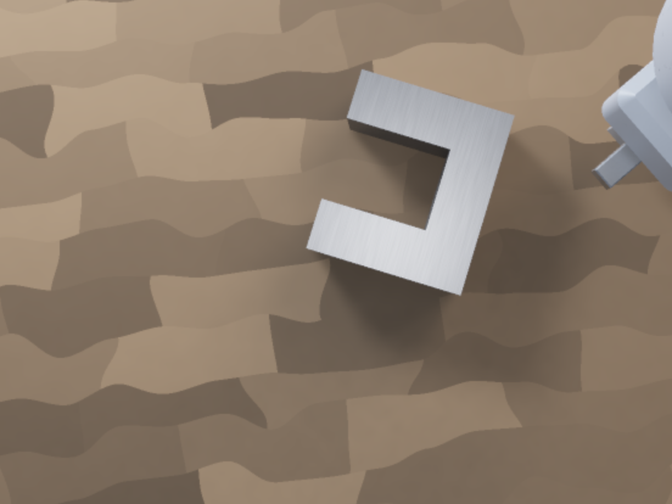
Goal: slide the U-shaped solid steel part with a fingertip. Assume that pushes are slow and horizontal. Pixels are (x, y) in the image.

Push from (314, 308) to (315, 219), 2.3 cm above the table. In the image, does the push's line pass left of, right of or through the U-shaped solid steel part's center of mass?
Left of it

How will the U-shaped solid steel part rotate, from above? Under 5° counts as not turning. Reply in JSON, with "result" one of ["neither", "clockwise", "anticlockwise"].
{"result": "clockwise"}
